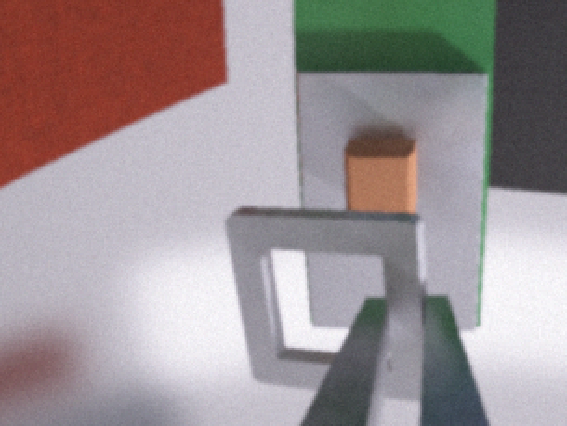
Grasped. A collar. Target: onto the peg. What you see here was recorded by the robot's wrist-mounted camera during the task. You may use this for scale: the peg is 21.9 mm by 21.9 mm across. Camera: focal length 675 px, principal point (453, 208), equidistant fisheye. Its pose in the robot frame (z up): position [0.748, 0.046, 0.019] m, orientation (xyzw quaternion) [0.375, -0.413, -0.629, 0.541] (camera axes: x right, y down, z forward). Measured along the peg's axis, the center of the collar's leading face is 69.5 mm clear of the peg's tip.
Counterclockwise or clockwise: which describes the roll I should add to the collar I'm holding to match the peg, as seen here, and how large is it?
Clockwise, 3°.

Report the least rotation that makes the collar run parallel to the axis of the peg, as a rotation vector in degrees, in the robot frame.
[0, -2, -11]

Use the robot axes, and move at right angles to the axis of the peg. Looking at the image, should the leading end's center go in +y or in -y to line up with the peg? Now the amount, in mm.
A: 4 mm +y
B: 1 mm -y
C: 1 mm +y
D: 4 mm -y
D

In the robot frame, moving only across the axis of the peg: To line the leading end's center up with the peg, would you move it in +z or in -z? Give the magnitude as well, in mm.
0 mm

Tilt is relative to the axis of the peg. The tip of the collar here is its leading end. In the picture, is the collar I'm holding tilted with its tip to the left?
No

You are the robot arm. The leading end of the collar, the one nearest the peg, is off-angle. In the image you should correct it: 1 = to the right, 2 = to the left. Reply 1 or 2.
2

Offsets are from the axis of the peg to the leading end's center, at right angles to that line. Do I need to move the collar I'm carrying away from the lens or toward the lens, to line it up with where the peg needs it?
I need to move it toward the lens.

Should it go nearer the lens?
Yes

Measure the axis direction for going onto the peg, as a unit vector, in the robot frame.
[-0.99, 0.15, 0.00]

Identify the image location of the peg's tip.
(379, 185)

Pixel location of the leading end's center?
(334, 299)

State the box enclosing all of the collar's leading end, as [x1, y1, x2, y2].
[235, 205, 432, 387]

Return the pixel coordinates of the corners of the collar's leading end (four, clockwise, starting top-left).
(235, 205), (423, 212), (432, 387), (262, 369)

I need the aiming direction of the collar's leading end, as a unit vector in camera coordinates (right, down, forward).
[0.18, -0.34, 0.92]

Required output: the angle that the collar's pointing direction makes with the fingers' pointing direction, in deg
11°

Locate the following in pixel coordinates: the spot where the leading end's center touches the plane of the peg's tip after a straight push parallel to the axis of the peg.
(366, 186)

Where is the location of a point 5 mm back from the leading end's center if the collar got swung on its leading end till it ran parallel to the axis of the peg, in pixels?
(330, 311)
